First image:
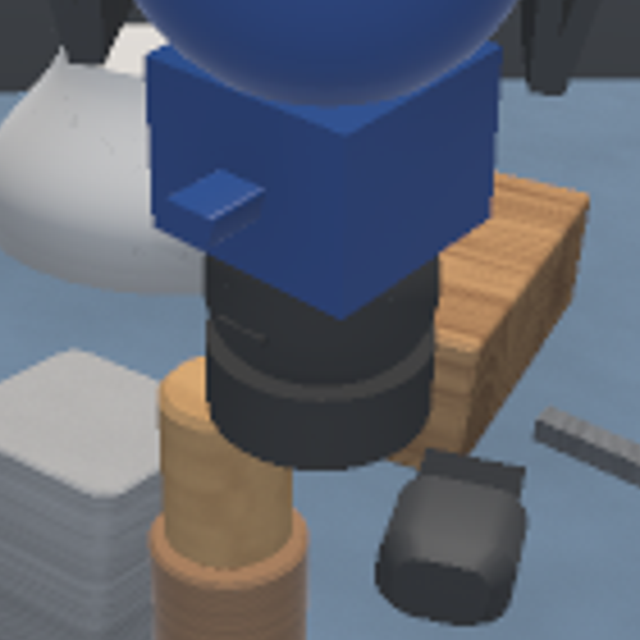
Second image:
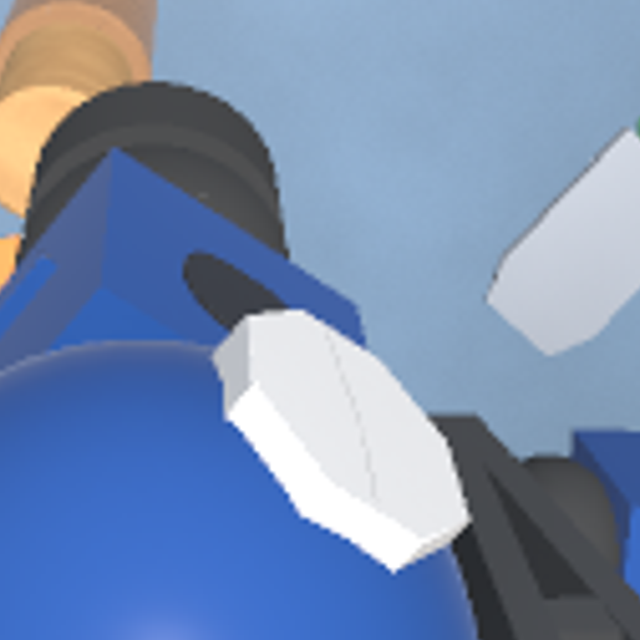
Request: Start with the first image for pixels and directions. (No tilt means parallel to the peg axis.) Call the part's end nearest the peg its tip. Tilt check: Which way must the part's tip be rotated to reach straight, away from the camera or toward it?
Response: The tip must be rotated 3° toward the camera.
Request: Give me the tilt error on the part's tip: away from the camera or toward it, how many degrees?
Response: Away from the camera, 3°
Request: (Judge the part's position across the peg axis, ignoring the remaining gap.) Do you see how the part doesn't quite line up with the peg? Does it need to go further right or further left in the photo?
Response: It needs to go further left.
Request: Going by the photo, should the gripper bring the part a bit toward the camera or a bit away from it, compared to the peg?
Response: A bit away from the camera, 4.1 mm.
